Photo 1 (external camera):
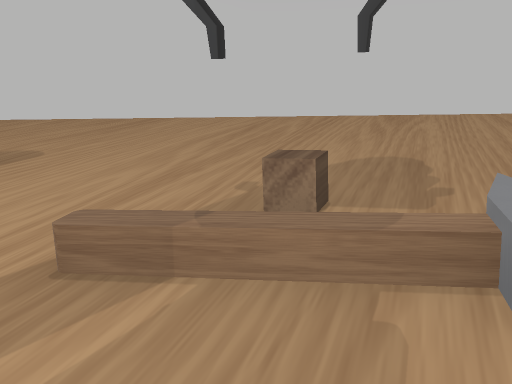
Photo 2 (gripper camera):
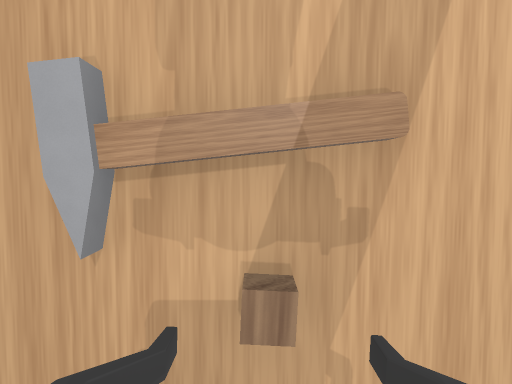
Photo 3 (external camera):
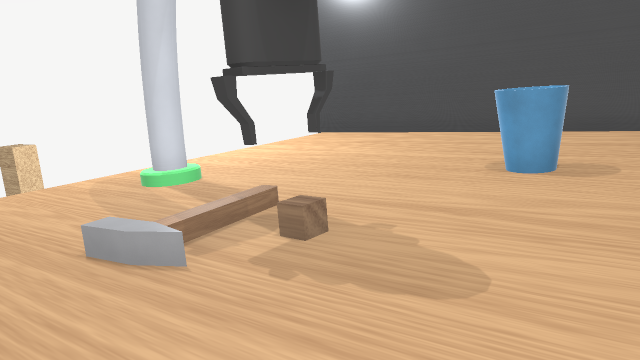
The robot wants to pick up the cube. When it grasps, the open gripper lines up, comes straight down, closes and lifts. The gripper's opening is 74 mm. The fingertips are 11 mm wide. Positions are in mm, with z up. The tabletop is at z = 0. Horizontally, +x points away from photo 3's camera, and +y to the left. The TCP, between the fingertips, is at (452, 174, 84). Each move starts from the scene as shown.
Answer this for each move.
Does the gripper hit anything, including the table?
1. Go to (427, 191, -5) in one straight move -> Yes.
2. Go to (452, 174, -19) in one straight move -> Yes.
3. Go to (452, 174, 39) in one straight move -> No.
